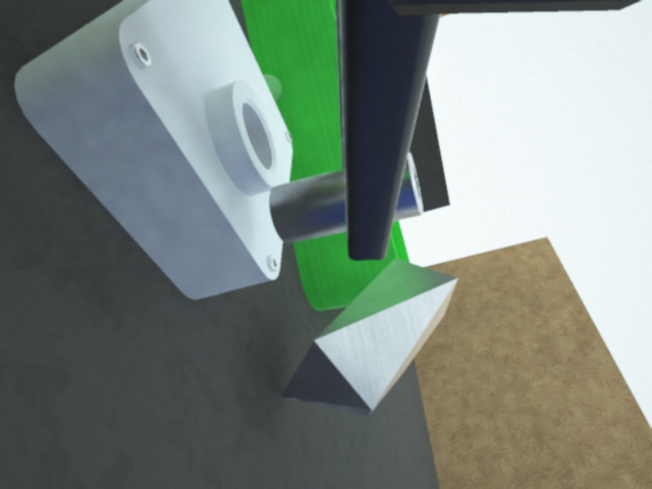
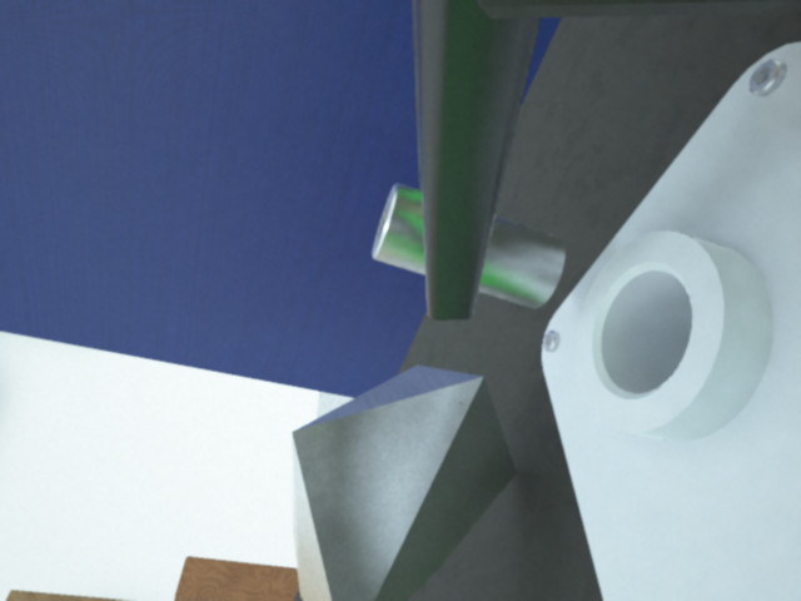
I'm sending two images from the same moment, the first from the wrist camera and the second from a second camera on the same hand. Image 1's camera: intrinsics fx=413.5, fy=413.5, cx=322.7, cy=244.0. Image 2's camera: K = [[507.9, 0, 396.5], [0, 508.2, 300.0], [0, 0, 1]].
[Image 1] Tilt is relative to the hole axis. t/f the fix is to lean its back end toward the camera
false
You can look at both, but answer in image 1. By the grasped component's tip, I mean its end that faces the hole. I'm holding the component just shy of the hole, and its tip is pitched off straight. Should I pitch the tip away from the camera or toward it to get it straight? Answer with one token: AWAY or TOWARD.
TOWARD
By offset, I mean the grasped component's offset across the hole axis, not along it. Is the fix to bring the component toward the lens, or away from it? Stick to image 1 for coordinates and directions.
Away from the lens, 14 mm.
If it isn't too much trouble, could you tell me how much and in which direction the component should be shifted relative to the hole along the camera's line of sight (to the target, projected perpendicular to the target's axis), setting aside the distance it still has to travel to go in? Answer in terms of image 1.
14 mm away from the camera
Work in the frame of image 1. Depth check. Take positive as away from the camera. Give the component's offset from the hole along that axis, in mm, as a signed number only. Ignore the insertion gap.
-14
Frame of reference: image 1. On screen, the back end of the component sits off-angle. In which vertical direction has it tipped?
Down
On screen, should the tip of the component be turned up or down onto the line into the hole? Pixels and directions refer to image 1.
down
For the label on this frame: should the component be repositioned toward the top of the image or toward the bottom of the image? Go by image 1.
Top
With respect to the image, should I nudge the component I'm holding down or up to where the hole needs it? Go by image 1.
up
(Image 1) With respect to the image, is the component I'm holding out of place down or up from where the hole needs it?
down
